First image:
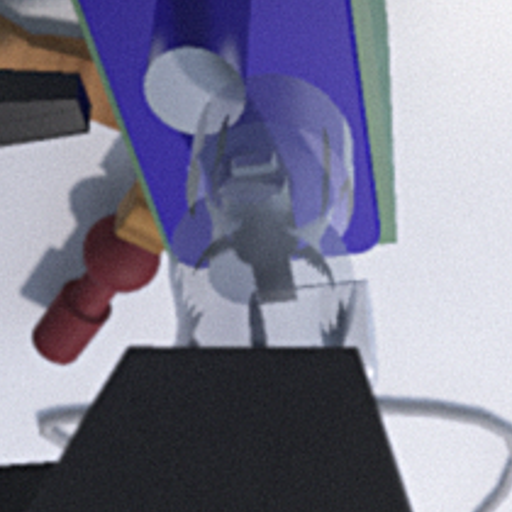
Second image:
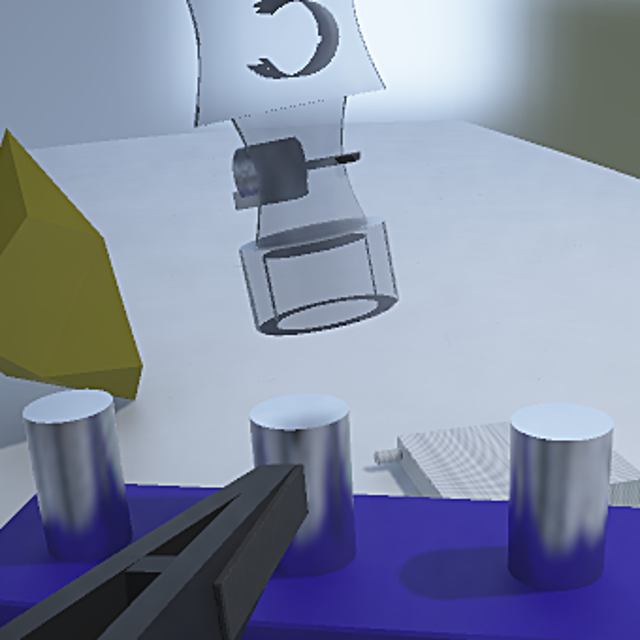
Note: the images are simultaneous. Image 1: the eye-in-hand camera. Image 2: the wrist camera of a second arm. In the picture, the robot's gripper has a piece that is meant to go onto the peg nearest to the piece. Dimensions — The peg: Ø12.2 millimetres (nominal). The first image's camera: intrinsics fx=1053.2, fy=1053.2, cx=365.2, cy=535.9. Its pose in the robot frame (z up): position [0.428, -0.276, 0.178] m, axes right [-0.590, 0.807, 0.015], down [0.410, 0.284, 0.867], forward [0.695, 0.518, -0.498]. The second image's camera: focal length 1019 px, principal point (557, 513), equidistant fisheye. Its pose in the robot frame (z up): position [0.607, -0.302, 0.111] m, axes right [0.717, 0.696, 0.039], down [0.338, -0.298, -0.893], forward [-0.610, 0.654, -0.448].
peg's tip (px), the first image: (195, 92)
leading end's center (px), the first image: (274, 148)
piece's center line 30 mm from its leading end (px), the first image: (262, 310)
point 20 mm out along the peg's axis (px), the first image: (183, 209)
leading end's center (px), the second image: (327, 314)
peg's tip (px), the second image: (299, 410)
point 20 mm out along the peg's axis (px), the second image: (291, 248)
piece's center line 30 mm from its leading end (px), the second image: (284, 80)
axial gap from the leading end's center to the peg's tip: 0.0095 m
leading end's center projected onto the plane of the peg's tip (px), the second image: (330, 384)
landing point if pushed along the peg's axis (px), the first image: (276, 95)
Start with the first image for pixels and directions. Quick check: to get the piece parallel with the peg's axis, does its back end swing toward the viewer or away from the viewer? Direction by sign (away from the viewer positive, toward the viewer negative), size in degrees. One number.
10
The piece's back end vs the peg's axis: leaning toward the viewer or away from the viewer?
toward
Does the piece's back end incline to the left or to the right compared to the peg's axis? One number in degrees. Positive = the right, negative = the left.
-2
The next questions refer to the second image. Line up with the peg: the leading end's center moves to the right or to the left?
left
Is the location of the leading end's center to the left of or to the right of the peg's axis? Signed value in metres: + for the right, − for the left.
0.0041
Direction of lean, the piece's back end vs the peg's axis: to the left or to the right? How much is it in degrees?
left, 9°
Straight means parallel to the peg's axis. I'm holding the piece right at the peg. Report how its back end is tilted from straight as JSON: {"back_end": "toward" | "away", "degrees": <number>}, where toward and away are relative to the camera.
{"back_end": "away", "degrees": 4}
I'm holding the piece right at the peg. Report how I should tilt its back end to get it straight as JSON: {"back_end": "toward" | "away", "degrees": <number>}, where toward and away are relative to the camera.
{"back_end": "toward", "degrees": 4}
